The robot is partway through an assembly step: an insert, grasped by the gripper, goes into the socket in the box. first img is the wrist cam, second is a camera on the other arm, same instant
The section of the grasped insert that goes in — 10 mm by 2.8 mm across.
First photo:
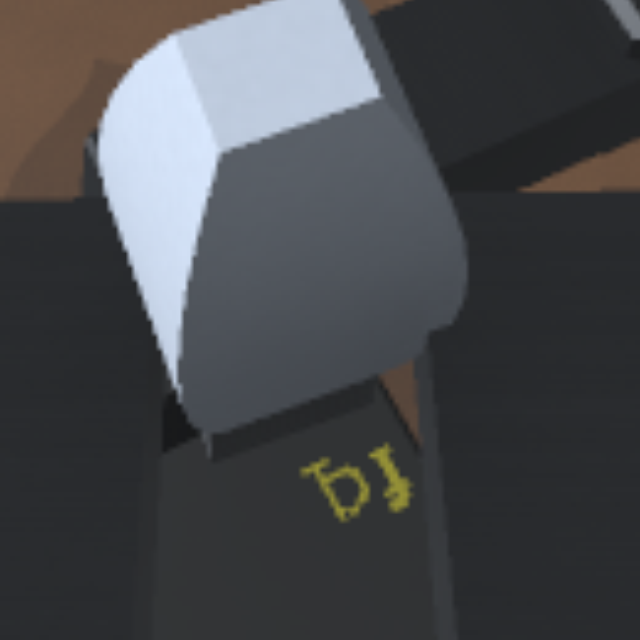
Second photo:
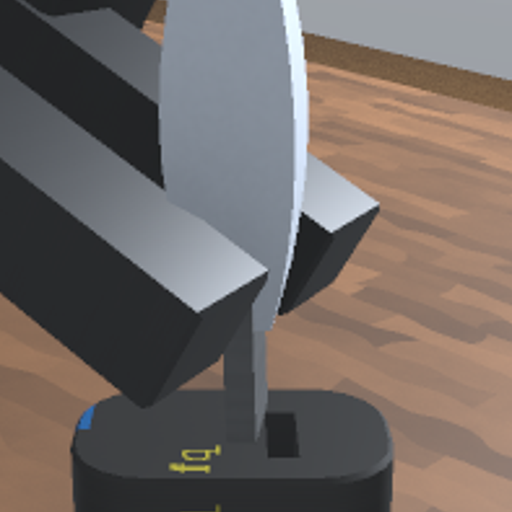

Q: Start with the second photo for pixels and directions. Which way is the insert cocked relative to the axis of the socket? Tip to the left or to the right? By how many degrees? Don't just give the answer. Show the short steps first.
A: Tip at (247, 423)
30 mm back along its center line: (237, 118)
If it were straight, that would be at (247, 121)
The difference has a component of 10.8 px to the left
At about 11.15 px/mm, that's 10.8 / 11.15 = 1.0 mm
Its tail end leans asin(1.0 / 30) = 2° that way, so its tip points to the right
=> right, 2°

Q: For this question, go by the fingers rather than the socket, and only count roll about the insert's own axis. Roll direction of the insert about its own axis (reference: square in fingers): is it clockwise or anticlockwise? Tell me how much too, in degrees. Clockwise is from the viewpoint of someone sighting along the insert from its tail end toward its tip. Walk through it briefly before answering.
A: Across its tip, its midline runs from (234, 423) to (261, 424)
Square in the fingers, that would run from (235, 421) to (260, 426)
So it's rolled about 20° anticlockwise
=> anticlockwise, 20°

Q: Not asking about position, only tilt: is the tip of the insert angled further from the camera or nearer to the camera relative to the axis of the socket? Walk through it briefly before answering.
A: Tip at (247, 423)
30 mm back along its center line: (237, 118)
If it were straight, that would be at (247, 121)
The difference has a component of 3.6 px further from the camera
At about 2.39 px/mm, that's 3.6 / 2.39 = 1.5 mm
Its tail end leans asin(1.5 / 30) = 3° that way, so its tip points nearer to the camera
=> nearer

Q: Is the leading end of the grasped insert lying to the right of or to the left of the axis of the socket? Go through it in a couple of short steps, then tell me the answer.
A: Tip at (247, 423), socket at (281, 434)
Gap along the axis ≈ 2.6 mm
Pushed straight in, it lands at (247, 448)
Its miss has a component of 33.8 px to the left
Scale that way ≈ 10.1 px/mm
Offset = 33.8 / 10.1 = 3.3 mm
=> left

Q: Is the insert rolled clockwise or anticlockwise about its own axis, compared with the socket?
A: clockwise

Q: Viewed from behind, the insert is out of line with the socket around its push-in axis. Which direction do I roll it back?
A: Counterclockwise

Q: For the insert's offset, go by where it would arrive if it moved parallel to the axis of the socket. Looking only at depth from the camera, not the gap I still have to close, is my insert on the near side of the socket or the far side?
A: It's on the near side.

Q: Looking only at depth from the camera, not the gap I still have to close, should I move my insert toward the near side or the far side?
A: Toward the far side.
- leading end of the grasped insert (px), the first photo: (284, 412)
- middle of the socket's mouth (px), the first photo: (212, 400)
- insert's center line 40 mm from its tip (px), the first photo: (278, 144)
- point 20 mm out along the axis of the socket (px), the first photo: (212, 267)
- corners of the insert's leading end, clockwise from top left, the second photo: (240, 405), (266, 405), (255, 444), (227, 443)
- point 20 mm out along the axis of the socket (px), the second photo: (283, 245)
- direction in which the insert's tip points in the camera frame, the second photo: [0.04, 0.95, 0.30]
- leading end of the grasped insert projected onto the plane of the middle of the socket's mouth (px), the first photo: (283, 427)

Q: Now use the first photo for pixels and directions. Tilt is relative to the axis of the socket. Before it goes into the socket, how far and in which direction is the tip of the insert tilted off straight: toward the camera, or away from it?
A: 3° away from the camera
